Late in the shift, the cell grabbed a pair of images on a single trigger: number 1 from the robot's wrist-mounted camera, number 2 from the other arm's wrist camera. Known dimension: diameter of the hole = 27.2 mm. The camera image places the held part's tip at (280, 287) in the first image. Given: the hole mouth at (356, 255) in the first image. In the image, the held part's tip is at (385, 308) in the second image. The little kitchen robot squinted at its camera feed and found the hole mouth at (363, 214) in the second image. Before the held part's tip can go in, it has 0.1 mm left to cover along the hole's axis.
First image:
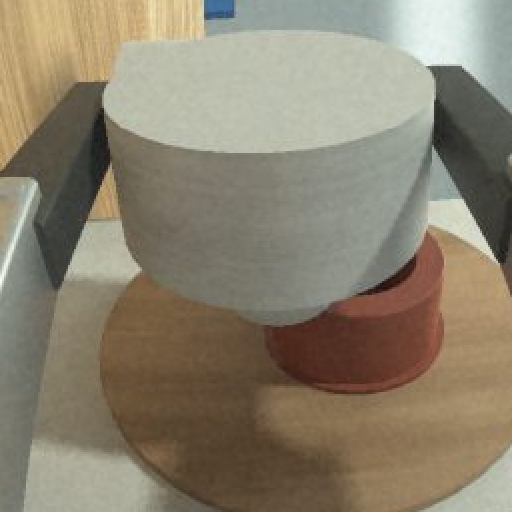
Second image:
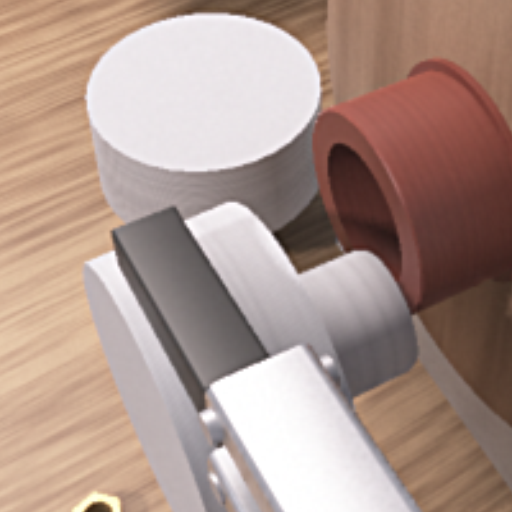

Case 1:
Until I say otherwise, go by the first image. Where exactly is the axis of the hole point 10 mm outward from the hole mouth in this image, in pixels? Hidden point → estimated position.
(356, 218)
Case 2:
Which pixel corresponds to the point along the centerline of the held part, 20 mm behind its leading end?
(274, 207)
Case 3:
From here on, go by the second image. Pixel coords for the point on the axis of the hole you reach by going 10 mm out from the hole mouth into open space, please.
(313, 234)
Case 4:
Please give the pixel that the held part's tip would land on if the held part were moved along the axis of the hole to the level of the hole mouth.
(386, 308)
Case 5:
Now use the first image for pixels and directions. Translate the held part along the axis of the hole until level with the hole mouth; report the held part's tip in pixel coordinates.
(280, 287)
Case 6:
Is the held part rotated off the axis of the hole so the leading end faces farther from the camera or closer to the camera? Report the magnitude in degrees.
0 degrees
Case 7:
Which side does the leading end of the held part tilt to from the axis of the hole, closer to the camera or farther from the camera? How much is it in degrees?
0 degrees
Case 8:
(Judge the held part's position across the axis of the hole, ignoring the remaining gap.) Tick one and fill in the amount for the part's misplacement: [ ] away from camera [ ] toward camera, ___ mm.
Toward camera, 10.7 mm
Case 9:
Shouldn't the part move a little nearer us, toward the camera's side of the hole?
No
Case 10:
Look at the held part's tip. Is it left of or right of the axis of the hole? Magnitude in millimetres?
16.5 mm left
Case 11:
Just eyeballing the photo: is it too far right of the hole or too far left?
It's too far left.
